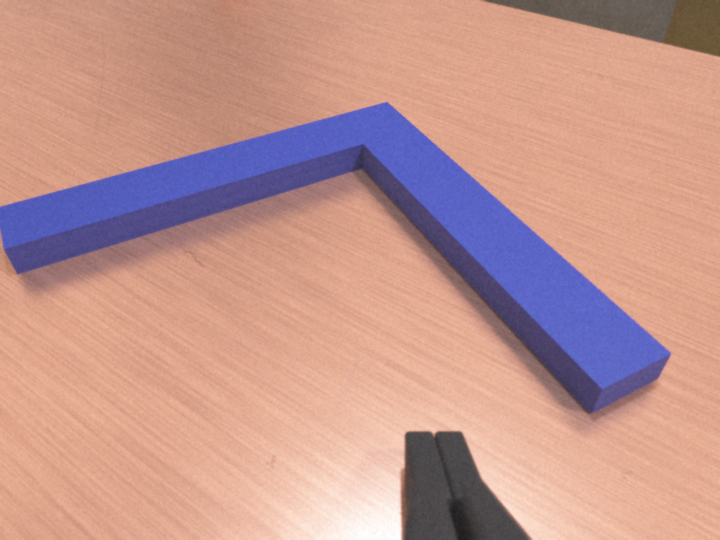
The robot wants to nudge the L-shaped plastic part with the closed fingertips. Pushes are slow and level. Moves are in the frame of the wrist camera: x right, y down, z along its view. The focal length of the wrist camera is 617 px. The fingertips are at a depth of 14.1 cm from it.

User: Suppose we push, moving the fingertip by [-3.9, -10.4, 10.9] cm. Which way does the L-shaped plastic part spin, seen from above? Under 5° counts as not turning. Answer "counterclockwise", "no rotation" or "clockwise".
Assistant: no rotation

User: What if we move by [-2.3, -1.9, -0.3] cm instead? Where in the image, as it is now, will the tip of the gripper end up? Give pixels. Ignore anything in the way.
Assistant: [330, 381]

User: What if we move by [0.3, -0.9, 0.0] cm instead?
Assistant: [447, 422]
